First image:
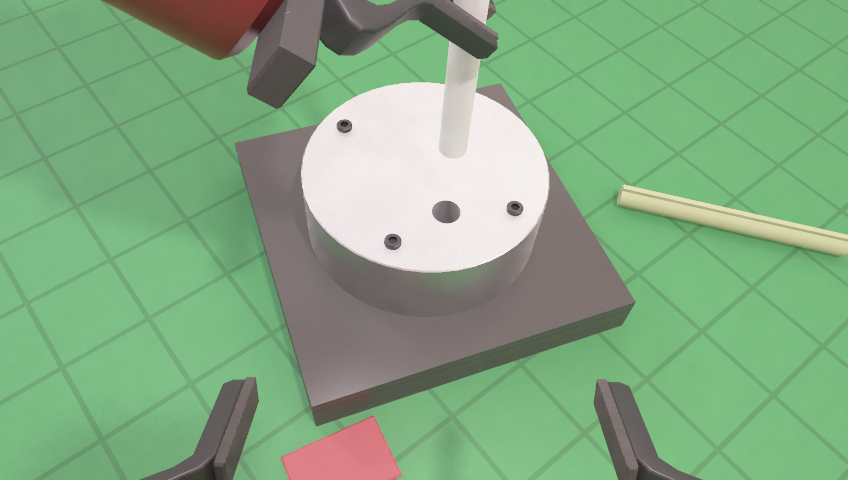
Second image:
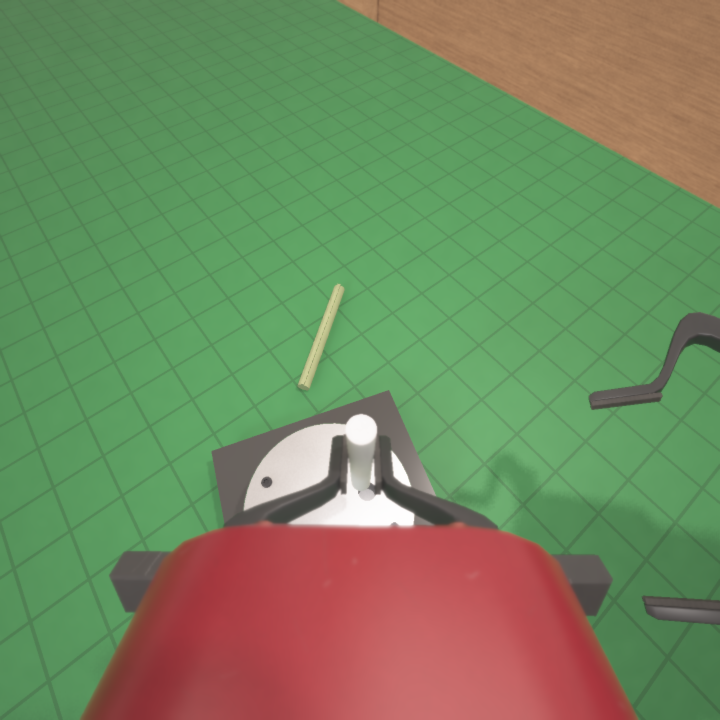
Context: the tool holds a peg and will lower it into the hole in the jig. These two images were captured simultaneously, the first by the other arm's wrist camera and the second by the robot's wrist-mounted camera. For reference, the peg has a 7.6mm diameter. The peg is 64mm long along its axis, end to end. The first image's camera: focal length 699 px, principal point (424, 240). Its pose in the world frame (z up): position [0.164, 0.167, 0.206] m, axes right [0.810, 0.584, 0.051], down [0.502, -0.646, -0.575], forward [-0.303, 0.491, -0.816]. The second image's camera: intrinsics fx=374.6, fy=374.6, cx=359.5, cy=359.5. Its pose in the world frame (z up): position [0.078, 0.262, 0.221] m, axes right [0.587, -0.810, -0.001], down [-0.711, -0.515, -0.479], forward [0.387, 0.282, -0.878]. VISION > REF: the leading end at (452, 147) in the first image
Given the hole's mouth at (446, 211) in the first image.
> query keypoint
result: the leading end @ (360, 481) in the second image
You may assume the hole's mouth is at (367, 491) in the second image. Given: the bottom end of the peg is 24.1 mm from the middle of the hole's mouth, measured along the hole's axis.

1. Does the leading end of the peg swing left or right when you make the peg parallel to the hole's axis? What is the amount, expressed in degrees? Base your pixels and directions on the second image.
0 deg
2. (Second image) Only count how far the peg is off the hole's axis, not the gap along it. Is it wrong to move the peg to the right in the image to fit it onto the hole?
No
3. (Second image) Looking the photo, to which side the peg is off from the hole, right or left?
Left
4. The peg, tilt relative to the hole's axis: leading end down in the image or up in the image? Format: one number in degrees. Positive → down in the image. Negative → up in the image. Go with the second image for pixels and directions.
0
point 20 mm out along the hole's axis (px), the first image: (452, 166)
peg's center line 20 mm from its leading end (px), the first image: (459, 91)
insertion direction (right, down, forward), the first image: [-0.05, 0.58, 0.82]
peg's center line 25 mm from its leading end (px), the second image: (360, 466)
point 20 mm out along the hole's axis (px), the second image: (367, 482)
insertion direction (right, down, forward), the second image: [0.00, 0.48, 0.88]
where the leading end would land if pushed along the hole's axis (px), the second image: (360, 491)
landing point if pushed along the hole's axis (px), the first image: (445, 204)
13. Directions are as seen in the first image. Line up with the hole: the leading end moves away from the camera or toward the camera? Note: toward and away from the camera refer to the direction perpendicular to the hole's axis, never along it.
toward
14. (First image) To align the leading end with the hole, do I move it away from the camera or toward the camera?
toward
